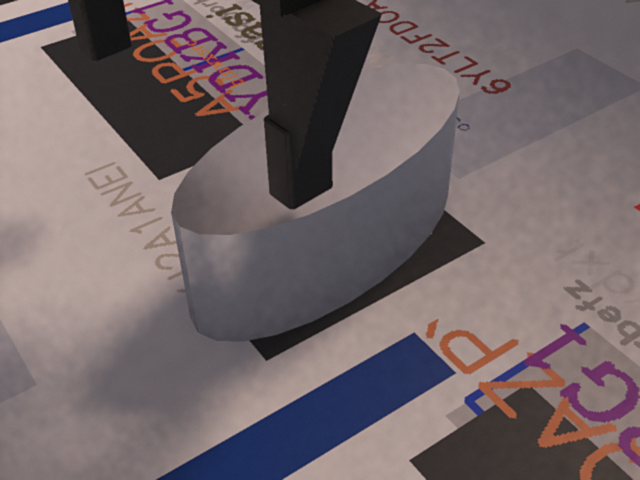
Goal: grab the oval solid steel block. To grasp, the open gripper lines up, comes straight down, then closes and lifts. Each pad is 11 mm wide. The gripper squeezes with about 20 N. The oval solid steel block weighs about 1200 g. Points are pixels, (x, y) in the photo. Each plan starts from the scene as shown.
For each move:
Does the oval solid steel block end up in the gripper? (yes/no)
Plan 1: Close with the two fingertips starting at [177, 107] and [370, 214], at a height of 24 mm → no
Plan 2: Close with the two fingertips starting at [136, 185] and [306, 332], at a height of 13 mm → no
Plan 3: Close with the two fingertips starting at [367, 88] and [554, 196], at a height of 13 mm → no
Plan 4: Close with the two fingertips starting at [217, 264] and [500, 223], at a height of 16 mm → no
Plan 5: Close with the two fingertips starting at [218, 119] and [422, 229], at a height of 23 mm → yes
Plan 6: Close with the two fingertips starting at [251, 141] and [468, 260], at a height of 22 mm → yes
